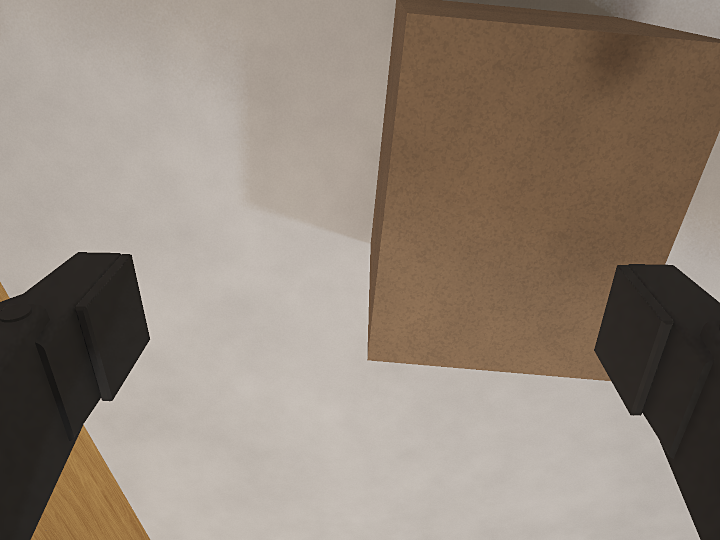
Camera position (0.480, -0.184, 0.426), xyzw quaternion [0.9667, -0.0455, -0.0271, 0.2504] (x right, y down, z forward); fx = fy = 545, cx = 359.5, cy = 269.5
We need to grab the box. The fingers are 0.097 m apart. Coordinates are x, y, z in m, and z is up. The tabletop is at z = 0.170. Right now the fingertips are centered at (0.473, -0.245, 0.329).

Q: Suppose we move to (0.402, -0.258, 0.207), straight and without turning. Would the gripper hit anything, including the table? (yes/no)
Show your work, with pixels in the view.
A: Path of the gripper's tip: (371, 303) to (211, 184)
Height above the table: 0.159 m to 0.037 m
After 0.073 m, a finger hits the box at (415, 195).
Answer: yes
